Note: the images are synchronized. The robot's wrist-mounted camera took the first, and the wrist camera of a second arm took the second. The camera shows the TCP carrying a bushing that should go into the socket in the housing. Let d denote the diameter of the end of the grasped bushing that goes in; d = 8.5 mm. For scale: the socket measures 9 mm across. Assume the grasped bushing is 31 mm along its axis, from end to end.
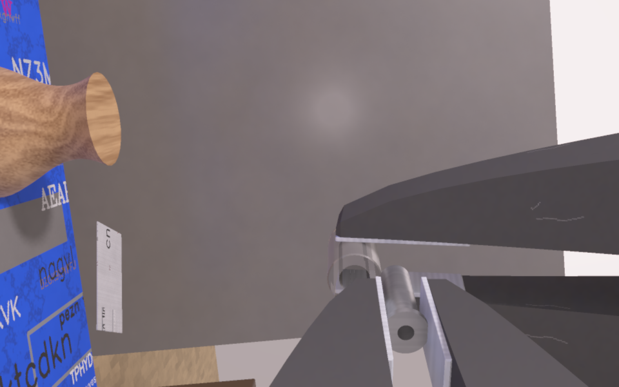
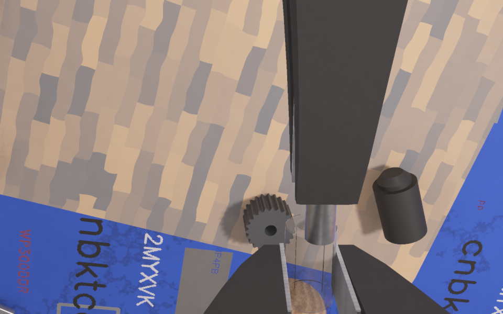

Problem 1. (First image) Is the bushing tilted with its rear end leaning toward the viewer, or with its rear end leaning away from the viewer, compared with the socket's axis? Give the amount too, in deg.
0°

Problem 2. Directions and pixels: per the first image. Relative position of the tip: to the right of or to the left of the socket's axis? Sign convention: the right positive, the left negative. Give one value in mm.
11.5

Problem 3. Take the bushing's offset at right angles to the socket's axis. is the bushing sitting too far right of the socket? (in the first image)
yes
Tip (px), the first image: (394, 278)
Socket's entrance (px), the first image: (354, 279)
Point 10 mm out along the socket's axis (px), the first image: (355, 294)
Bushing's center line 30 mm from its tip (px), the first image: (405, 331)
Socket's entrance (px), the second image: (311, 224)
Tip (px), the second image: (319, 237)
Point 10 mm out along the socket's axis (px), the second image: (312, 194)
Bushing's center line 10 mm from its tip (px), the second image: (321, 206)
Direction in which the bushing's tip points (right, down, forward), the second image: [0.00, 0.94, 0.35]
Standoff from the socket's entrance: 1.8 mm
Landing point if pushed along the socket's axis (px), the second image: (319, 243)
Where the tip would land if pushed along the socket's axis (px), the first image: (394, 275)
